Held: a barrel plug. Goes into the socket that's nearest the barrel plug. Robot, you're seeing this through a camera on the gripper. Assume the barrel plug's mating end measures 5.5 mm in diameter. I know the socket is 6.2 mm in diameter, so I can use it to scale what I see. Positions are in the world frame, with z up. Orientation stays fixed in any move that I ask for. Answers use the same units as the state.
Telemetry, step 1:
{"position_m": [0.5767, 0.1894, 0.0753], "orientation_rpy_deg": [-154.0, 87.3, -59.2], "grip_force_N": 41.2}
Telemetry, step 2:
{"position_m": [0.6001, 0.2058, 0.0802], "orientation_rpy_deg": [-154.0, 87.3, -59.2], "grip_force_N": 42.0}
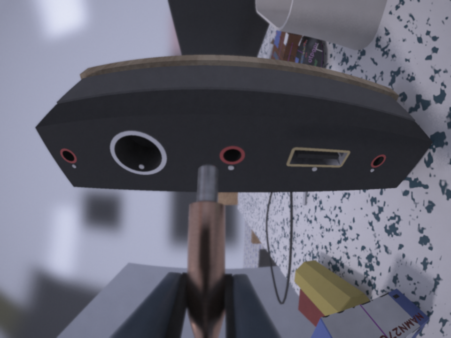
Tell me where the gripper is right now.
[0.6001, 0.2058, 0.0802]
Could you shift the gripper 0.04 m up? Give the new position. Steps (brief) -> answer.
Now at [0.6001, 0.2058, 0.0802]
Move by [0.0000, 0.0000, 0.0400]
x: 0.6001 + 0.0000 = 0.6001
y: 0.2058 + 0.0000 = 0.2058
z: 0.0802 + 0.0400 = 0.1202
So: [0.6001, 0.2058, 0.1202]
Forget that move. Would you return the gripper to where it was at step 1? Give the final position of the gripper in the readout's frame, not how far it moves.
[0.5767, 0.1894, 0.0753]
